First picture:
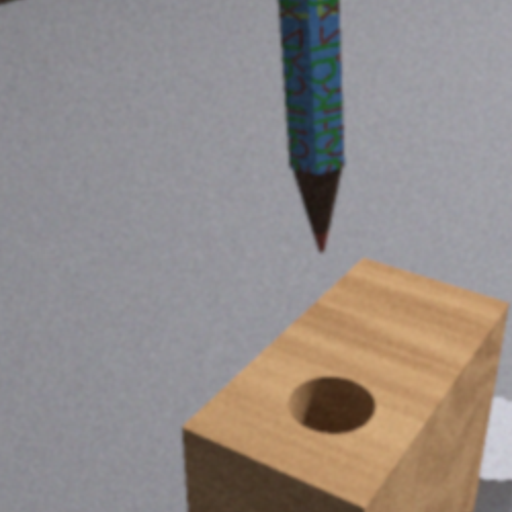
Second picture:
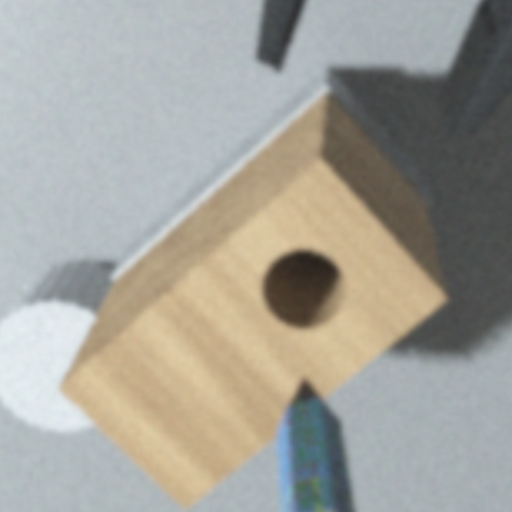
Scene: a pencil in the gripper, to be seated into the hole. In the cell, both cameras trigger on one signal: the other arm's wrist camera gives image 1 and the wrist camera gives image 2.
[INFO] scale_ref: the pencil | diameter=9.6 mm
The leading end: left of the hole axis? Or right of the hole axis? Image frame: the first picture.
left

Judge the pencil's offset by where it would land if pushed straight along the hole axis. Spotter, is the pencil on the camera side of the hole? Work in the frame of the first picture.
No

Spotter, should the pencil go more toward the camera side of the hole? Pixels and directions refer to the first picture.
Yes

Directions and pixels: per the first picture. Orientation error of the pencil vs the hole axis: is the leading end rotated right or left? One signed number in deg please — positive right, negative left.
+4.3

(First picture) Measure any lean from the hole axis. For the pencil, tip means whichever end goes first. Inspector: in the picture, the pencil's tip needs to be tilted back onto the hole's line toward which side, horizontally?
Left

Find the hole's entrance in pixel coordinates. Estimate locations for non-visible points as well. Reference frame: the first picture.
(331, 404)

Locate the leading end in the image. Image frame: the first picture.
(321, 251)

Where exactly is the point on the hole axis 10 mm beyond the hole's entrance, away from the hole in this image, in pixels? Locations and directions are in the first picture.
(334, 357)

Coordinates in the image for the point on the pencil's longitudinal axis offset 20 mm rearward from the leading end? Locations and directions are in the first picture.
(315, 135)

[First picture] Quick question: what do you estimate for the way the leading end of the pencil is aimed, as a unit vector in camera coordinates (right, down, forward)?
[0.04, 0.86, 0.52]

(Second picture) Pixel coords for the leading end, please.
(304, 380)

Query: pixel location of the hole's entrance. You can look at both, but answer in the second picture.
(303, 289)

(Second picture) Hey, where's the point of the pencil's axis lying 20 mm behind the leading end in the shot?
(310, 438)

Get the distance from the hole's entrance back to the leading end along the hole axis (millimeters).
27.5

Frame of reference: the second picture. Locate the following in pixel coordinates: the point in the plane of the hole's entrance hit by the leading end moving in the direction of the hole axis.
(308, 319)

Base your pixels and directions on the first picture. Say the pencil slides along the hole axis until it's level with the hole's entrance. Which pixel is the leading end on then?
(316, 384)

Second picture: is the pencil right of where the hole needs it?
yes

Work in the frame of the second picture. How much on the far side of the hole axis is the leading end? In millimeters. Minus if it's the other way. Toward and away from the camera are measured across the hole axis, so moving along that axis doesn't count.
+5.6

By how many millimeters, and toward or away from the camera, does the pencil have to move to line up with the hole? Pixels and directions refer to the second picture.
5.6 mm toward the camera.
